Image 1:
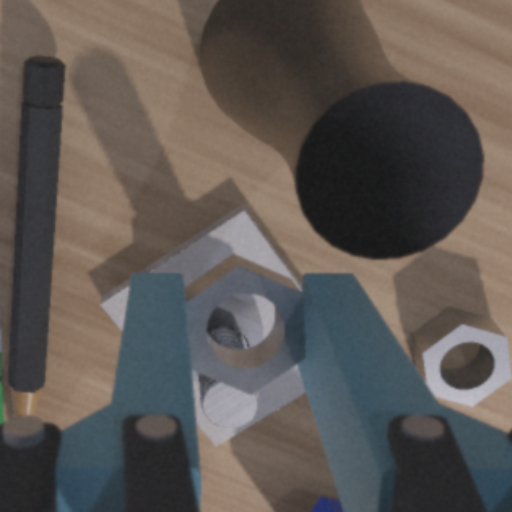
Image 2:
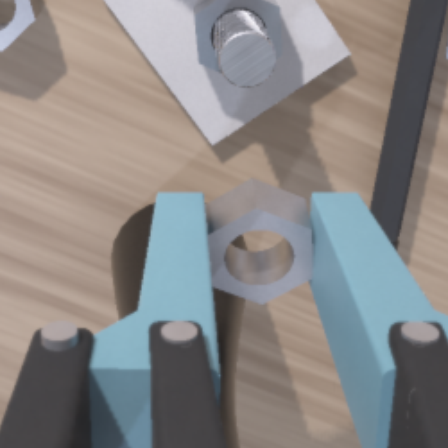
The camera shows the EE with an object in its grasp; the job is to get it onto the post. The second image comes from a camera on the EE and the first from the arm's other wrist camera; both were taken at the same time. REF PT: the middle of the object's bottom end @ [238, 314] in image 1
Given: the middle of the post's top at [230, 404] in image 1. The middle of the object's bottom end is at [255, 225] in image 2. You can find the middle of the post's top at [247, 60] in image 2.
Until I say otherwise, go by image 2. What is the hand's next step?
Tilt the object's rear end 4 degrees right and 10 degrees towards the camera, pivoting on its leading end. Shift the object 7.0 mm right and 27.5 mm towards the camera. Then slide it straight on.
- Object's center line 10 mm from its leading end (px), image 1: [245, 330]
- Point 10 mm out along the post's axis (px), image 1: [234, 432]
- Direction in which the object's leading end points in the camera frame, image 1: [0.00, -0.16, 0.99]
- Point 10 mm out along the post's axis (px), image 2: [252, 73]
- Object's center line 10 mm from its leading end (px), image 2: [259, 257]
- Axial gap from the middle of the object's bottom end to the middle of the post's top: 16.8 mm
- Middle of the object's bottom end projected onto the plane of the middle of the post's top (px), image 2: [247, 190]
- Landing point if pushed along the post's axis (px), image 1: [230, 276]
